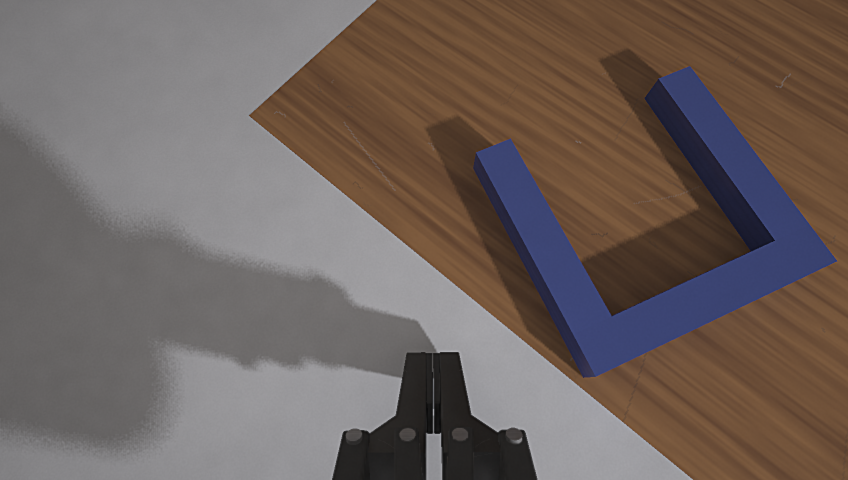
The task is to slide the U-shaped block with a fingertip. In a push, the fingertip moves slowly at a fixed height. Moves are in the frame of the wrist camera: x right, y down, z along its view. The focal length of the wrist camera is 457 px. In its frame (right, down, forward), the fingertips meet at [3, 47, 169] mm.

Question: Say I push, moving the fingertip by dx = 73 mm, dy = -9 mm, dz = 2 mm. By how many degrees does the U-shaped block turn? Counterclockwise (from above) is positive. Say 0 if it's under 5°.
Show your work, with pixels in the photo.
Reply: The push goes from [432, 367] to [628, 341].
In the photo, it goes mostly right.
The center of mass is at [655, 234].
The push's line passes below the center of mass.
Pushing right, below the center of mass, turns it counterclockwise.
Answer: 14
